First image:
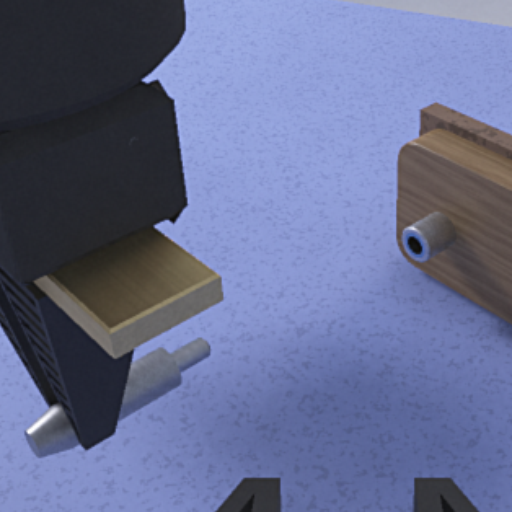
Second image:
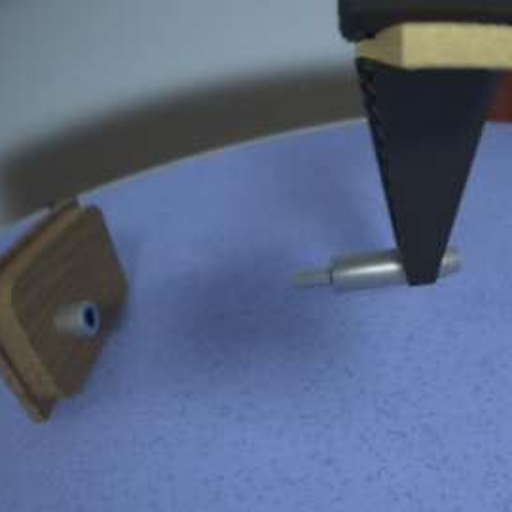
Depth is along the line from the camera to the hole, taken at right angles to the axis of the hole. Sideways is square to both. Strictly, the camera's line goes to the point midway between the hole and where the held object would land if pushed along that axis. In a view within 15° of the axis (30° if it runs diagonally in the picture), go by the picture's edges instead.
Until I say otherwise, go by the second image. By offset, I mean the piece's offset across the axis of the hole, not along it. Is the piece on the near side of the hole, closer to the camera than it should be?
Yes
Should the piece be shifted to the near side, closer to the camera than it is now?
No
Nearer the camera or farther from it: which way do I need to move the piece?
Farther from it.
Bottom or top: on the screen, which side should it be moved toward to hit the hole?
bottom
